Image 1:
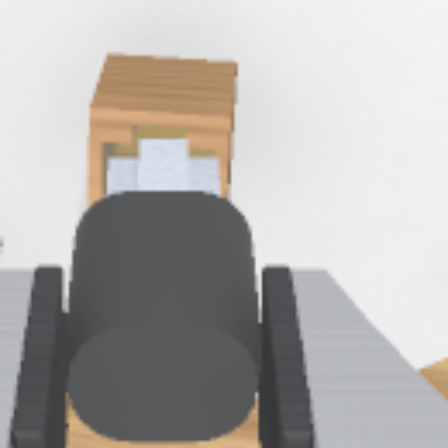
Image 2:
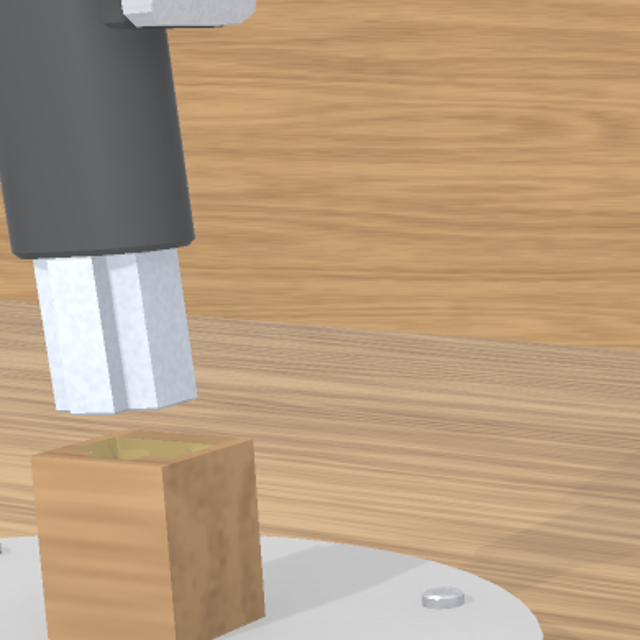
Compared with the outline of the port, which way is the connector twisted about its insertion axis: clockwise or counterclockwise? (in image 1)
It's twisted counterclockwise.

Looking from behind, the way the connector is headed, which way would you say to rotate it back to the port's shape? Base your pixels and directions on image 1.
Clockwise.

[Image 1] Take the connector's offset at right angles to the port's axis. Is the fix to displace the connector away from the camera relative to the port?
Yes

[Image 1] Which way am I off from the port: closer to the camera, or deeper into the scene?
Closer to the camera.

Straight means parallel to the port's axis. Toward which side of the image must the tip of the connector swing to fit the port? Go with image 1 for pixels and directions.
Right

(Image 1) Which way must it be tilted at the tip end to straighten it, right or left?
right

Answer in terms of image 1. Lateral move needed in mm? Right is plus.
-1 mm

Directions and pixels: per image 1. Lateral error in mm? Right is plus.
1 mm

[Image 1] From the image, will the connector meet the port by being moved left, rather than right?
Yes
